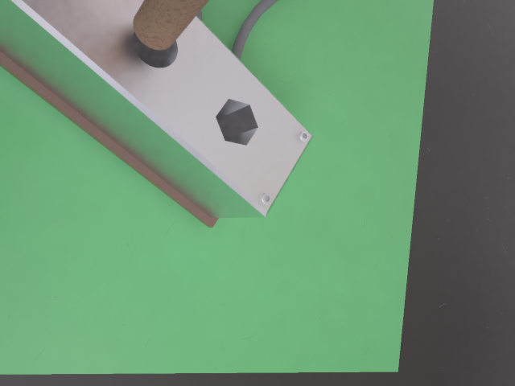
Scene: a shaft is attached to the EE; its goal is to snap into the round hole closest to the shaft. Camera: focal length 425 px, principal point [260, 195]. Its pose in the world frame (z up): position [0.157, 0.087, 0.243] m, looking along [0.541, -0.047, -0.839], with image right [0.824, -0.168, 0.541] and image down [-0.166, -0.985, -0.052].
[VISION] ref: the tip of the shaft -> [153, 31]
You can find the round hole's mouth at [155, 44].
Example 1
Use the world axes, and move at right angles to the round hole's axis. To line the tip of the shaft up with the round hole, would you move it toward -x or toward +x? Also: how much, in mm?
+x, 3 mm
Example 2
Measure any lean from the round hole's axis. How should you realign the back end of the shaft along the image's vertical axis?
Tilt it down
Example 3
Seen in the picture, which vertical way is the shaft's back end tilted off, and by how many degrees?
Up, 7°
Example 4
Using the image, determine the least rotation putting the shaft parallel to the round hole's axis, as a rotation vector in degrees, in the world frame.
[7, -3, 0]
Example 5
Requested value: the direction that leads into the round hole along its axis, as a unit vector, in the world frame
[0.00, 0.00, -1.00]
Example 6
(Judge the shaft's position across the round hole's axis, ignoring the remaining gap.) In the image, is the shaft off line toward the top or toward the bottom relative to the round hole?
Toward the top
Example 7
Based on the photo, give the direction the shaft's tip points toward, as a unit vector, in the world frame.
[-0.05, -0.11, -0.99]
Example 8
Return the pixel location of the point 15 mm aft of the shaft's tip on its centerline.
[169, 8]
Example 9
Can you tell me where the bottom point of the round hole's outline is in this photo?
[155, 67]
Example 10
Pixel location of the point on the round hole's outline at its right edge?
[177, 49]
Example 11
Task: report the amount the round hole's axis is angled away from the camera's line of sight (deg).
29°
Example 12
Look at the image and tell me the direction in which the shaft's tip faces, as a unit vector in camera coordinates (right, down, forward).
[-0.56, 0.17, 0.81]
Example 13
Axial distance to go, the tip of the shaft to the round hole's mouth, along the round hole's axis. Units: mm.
7 mm
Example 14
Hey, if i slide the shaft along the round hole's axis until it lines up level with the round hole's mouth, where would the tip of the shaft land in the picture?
[146, 39]
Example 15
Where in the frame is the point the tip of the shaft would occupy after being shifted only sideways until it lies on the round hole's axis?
[162, 37]
